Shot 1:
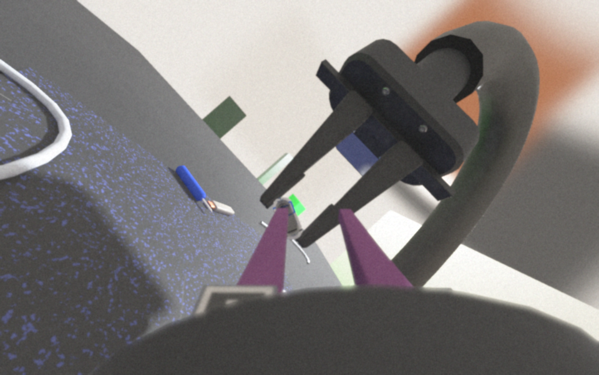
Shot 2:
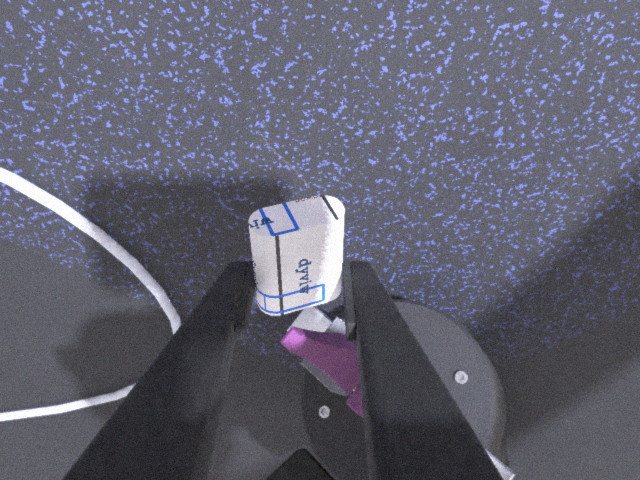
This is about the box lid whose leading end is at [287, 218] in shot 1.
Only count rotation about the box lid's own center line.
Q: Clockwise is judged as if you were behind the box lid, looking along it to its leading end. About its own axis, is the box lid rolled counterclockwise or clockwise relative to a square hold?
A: Counterclockwise
